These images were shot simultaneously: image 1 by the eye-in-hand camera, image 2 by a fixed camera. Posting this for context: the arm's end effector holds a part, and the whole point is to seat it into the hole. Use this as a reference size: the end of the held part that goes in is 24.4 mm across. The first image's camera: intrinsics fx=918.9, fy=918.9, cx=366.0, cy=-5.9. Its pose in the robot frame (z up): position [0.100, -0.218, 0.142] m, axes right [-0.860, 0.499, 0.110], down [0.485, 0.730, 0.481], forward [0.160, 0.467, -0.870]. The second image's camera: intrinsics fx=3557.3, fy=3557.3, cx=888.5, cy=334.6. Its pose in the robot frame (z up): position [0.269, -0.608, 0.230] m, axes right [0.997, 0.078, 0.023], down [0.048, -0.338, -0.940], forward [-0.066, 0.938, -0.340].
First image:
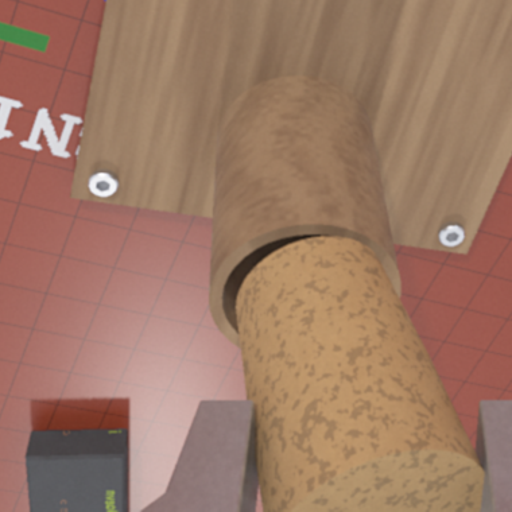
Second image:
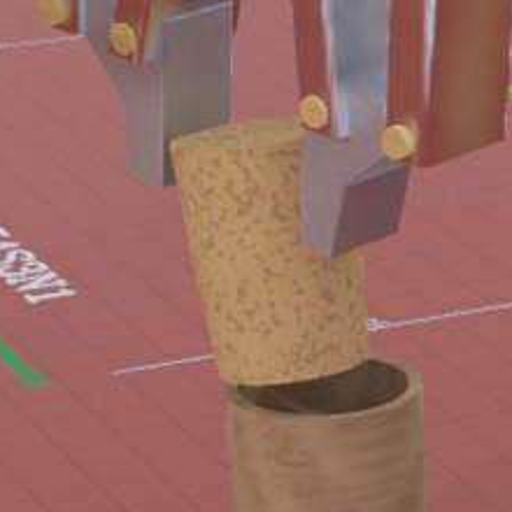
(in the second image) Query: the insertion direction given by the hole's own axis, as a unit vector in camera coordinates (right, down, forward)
[-0.02, 0.94, 0.34]
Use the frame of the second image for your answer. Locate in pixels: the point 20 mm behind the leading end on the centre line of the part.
(274, 232)
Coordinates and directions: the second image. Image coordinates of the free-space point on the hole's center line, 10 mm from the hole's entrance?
(322, 320)
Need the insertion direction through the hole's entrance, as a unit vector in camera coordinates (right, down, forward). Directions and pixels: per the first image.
[-0.11, -0.48, 0.87]
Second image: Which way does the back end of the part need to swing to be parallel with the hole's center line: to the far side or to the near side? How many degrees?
8° to the near side
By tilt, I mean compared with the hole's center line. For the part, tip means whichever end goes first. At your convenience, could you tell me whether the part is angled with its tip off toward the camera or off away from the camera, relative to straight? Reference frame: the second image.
Toward
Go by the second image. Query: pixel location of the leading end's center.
(294, 365)
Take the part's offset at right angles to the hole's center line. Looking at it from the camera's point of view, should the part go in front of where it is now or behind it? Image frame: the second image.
behind
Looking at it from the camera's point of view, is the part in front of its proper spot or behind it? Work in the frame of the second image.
front
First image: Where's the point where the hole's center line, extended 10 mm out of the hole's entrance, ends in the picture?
(309, 351)
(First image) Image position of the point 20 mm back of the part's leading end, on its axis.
(348, 413)
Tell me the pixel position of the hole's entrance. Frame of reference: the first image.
(306, 296)
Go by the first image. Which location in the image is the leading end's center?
(311, 293)
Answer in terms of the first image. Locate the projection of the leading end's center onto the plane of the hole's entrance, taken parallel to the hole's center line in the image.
(309, 270)
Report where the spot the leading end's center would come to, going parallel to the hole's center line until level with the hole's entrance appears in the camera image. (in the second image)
(295, 393)
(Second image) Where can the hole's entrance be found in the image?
(324, 384)
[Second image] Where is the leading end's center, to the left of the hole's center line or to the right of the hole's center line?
Left
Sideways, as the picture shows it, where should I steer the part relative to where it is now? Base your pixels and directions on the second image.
Further right
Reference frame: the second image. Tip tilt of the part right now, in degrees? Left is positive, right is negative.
-6°
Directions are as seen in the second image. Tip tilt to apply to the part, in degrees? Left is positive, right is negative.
+6°
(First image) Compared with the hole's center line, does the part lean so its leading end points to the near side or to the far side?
Near side
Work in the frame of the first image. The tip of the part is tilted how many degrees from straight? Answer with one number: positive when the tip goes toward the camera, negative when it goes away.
+2°
